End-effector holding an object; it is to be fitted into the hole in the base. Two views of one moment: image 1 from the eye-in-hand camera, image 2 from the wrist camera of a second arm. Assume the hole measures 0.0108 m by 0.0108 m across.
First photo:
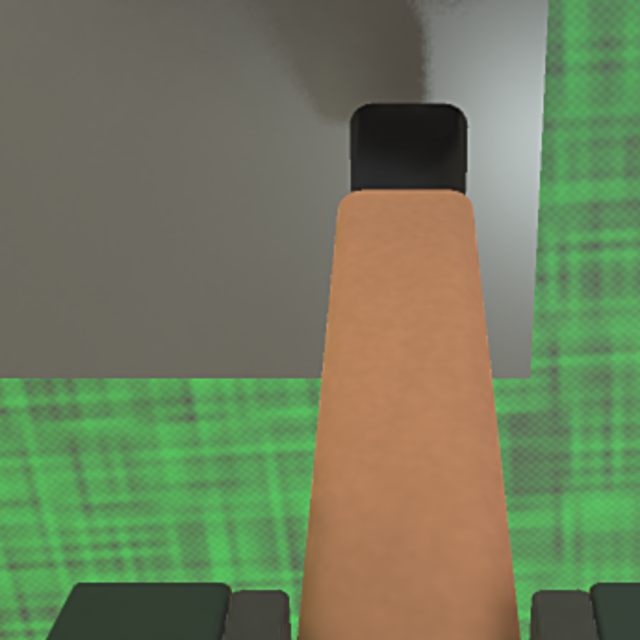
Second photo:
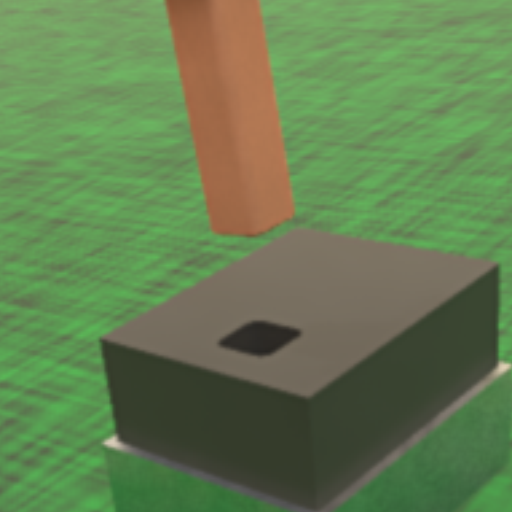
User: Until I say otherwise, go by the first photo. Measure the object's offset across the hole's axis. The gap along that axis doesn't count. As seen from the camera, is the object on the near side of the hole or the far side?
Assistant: near
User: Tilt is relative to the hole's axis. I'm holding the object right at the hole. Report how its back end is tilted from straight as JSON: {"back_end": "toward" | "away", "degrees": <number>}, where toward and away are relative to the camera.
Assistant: {"back_end": "away", "degrees": 6}
